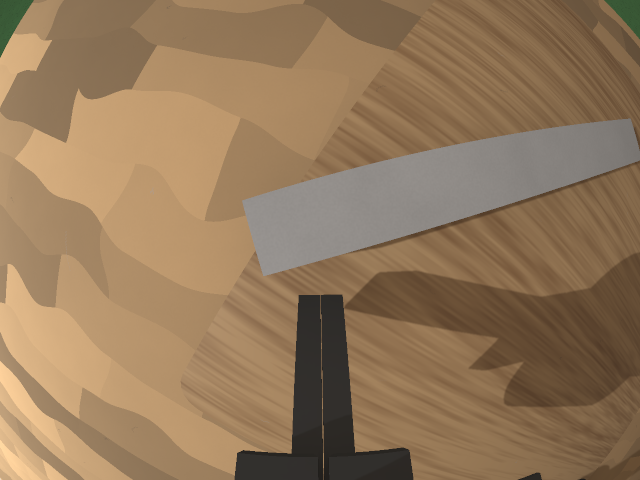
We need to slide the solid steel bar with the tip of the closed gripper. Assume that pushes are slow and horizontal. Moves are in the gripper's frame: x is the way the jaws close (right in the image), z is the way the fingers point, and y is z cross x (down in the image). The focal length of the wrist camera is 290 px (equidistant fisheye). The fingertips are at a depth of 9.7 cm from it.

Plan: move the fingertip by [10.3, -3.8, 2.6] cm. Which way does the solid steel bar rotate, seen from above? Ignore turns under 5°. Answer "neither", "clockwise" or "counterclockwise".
neither

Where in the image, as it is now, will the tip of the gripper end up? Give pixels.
[556, 182]

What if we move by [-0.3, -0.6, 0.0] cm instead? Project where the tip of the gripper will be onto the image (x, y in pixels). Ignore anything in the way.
[312, 294]
